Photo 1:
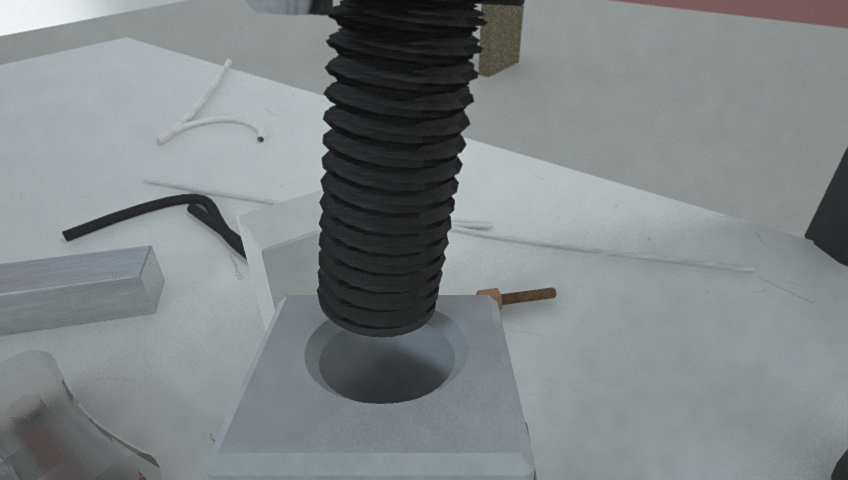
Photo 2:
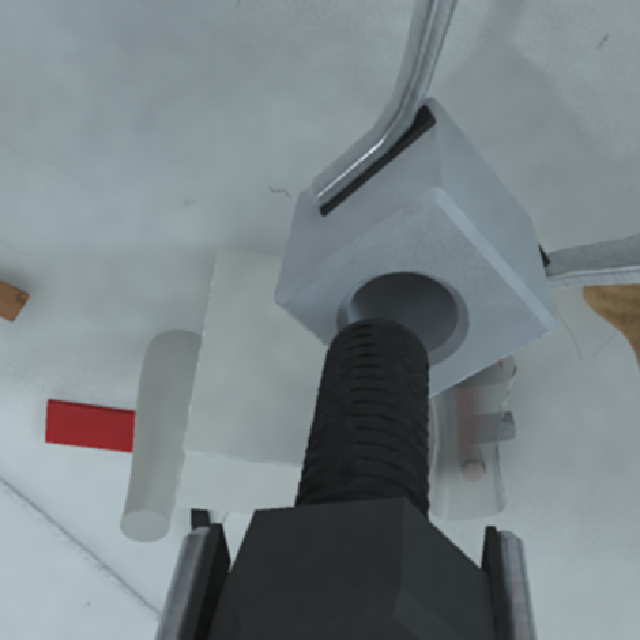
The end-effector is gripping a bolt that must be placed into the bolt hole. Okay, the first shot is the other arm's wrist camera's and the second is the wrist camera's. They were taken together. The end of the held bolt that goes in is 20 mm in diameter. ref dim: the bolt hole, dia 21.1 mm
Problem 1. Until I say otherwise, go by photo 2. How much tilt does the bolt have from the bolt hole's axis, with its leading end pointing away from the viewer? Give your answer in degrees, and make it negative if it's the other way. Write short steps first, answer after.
If it were straight, the bolt would be seen about 43° from end-on
It's seen about 35° from end-on
Its tail end leans 43 - 35 = 8° toward the viewer, so its leading end points away from the viewer
Answer: 8
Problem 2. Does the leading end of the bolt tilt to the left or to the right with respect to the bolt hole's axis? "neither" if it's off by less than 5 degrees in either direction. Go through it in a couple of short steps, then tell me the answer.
Leading end at (377, 359)
50 mm back along its center line: (354, 577)
If it were straight, that would be at (364, 609)
The difference has a component of 10.5 px to the left
At about 7.47 px/mm, that's 10.5 / 7.47 = 1.4 mm
Its tail end leans asin(1.4 / 50) = 2° that way, so its leading end points to the right
Answer: neither
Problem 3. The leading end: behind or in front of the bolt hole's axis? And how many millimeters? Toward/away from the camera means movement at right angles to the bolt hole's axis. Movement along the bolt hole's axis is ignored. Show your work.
Photo 2: leading end at (377, 359), bolt hole at (402, 323)
Photo 1: leading end at (377, 300), bolt hole at (387, 345)
Let g be the gap along the axis, d the offset away from photo 2's camera, and s the offset to the right in photo 2
s ≈ -4.6 mm
In photo 2 it looks 7.0 mm out along the axis: 0.65 g + 0.76 d + 0.02 s = 7.0
In photo 1 it looks -1.3 mm across the axis (right is positive): -0.7 d - 0.71 s = -1.3
Solving: g = 3.3 mm, d = 6.5 mm
Answer: behind, 6.5 mm
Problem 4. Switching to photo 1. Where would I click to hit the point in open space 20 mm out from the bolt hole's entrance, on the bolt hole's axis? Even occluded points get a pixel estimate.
(382, 228)
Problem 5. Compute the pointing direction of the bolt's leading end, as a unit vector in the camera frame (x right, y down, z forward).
[-0.13, 0.86, 0.50]
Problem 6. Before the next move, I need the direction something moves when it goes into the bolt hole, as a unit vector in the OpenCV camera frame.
[0.00, 0.90, 0.43]
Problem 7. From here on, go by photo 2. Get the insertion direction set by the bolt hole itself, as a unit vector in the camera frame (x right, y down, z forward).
[0.01, -0.63, 0.77]
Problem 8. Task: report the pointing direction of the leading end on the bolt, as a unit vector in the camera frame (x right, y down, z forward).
[0.03, -0.51, 0.86]
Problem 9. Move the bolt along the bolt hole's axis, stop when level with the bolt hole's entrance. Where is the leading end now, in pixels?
(378, 347)
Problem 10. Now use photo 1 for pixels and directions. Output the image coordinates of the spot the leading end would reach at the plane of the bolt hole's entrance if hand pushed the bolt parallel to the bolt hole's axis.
(378, 317)
